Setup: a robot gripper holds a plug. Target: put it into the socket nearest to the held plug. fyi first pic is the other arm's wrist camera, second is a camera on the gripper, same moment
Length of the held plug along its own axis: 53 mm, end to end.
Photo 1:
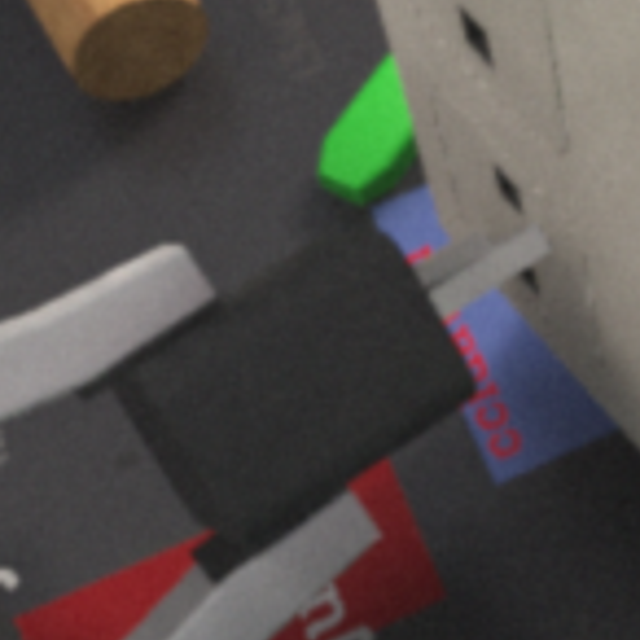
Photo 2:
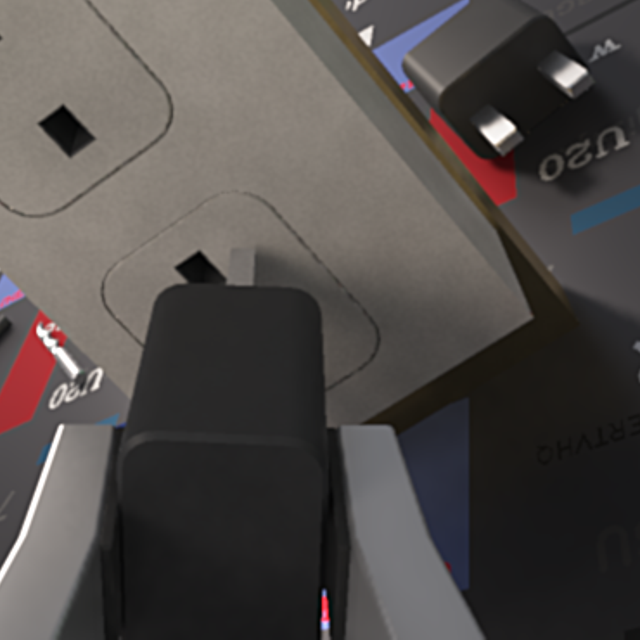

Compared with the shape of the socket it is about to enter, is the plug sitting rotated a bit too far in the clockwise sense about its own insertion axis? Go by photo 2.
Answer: Yes
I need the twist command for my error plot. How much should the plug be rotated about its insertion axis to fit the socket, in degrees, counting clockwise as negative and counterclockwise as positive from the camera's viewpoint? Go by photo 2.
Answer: 38.7°
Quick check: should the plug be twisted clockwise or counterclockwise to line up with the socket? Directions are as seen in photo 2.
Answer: counterclockwise
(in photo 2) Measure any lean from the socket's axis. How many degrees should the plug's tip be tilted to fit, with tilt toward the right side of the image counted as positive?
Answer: -3.3°
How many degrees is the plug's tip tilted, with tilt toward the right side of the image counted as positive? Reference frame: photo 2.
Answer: 3.3°
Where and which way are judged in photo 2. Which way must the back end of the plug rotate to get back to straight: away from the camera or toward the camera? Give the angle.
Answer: Away from the camera, 3.9°
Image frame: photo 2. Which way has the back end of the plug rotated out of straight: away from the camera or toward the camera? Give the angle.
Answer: Toward the camera, 3.9°
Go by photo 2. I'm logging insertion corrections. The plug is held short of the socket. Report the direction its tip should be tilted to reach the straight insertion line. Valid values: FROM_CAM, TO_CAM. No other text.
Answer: TO_CAM
